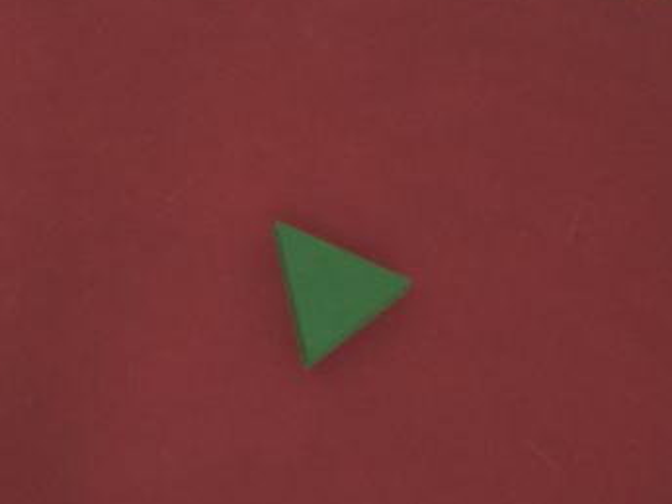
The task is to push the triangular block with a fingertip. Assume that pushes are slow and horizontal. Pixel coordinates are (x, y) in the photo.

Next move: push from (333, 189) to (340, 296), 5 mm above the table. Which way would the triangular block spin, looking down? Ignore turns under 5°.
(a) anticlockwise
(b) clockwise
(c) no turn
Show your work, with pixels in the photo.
In the photo, it goes mostly down.
The center of mass is at (329, 288).
The push's line passes right of the center of mass.
Pushing down, right of the center of mass, turns it clockwise.
Answer: b
